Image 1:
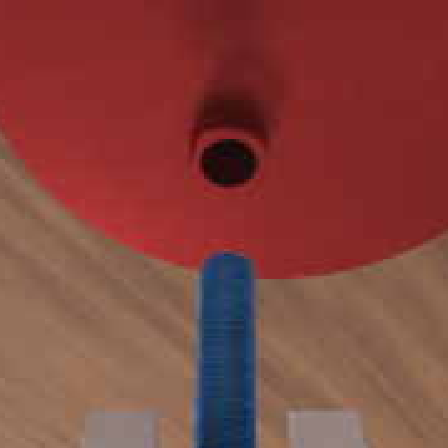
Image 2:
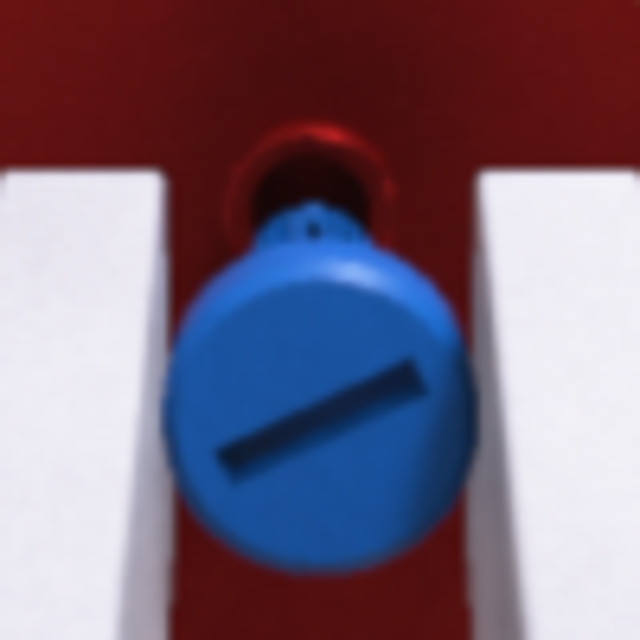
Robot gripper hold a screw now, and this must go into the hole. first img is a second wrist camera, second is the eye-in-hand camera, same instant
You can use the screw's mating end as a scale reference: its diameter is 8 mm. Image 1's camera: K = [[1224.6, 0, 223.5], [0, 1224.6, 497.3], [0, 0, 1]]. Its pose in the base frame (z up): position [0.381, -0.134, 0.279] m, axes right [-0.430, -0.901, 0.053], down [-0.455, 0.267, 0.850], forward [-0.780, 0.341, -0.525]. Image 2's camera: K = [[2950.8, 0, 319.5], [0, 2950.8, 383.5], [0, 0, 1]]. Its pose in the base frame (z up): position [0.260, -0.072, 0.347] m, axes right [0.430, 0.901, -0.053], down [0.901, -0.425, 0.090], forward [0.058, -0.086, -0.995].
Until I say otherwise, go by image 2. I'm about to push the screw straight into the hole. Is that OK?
Yes. It's lined up and straight, so guide it straight in.
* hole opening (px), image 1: [228, 163]
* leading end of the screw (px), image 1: [227, 272]
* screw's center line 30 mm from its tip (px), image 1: [224, 438]
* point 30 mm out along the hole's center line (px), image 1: [229, 302]
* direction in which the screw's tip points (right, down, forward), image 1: [0.01, -0.79, 0.61]
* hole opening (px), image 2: [310, 215]
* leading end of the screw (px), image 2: [313, 269]
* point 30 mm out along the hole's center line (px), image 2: [308, 286]
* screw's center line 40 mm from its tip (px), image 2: [319, 399]
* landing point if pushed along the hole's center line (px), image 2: [313, 214]
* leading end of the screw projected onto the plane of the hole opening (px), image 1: [226, 164]

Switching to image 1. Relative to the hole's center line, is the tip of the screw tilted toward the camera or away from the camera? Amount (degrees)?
0 degrees

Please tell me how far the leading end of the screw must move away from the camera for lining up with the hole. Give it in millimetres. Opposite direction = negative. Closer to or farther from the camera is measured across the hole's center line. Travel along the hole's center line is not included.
-0.1
